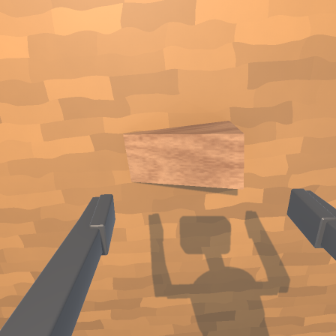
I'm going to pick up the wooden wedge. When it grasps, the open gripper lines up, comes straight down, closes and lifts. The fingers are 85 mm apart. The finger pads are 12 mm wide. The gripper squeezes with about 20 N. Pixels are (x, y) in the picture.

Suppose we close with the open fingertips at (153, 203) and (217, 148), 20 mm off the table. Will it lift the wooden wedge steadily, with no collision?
No
